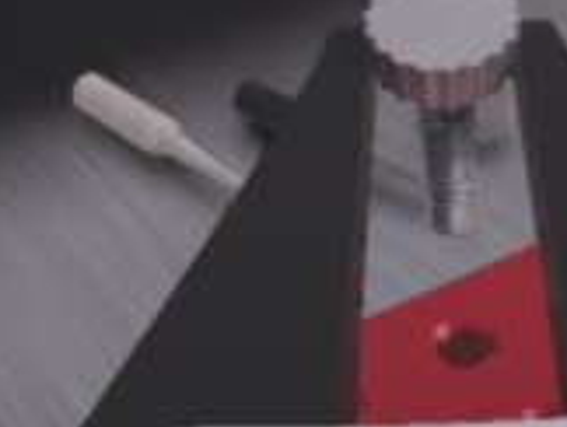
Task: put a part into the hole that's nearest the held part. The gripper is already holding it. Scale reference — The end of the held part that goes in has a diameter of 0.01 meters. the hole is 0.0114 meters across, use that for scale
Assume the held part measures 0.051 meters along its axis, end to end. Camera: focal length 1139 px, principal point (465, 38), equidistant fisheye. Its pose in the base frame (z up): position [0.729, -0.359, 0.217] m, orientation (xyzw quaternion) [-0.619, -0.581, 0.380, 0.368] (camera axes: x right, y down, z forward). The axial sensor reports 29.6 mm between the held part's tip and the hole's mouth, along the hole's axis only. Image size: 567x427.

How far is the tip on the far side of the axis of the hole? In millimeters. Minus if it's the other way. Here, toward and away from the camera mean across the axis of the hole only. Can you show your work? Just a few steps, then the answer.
Tip at (450, 216), hole at (463, 343)
Gap along the axis ≈ 29.6 mm
Pushed straight in, it lands at (457, 335)
Its miss has a component of 7.9 px to the far side
Scale that way ≈ 3.27 px/mm
Offset = 7.9 / 3.27 = 2.4 mm
So: 2.4
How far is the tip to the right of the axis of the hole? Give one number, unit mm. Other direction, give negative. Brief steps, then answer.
Tip at (450, 216), hole at (463, 343)
Gap along the axis ≈ 29.6 mm
Pushed straight in, it lands at (457, 335)
Its miss has a component of 4.8 px left
Scale that way ≈ 5.01 px/mm
Offset = 4.8 / 5.01 = 1.0 mm
So: -1.0
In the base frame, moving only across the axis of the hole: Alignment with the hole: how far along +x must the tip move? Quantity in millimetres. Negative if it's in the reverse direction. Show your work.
Move right ≈ 1.0 mm, along [0.00, 1.00, 0.00]
Move to the far side ≈ -2.4 mm, along [-1.00, 0.00, 0.00]
x: 1.0 × 0.0 + -2.4 × -1.0 = 2.4 mm
So: 2.4
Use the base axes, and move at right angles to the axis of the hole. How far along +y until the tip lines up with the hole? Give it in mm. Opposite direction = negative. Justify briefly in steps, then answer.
Move right ≈ 1.0 mm, along [0.00, 1.00, 0.00]
Move to the far side ≈ -2.4 mm, along [-1.00, 0.00, 0.00]
y: 1.0 × 1.0 + -2.4 × 0.0 = 1.0 mm
So: 1.0
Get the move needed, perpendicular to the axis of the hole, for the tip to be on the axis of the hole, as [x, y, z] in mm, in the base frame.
[2.4, 1.0, 0.0]
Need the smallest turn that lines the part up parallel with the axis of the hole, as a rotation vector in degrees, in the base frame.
[1, -18, 0]
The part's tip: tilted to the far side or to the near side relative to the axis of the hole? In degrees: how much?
far side, 18 degrees
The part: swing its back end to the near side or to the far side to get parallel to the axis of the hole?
far side
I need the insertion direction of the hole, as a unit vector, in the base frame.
[0.00, 0.00, -1.00]
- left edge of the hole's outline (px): (434, 345)
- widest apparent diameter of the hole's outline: 57 px
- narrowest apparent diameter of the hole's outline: 37 px
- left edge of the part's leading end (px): (424, 217)
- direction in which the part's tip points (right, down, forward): [0.02, 0.72, 0.69]
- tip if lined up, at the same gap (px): (456, 223)
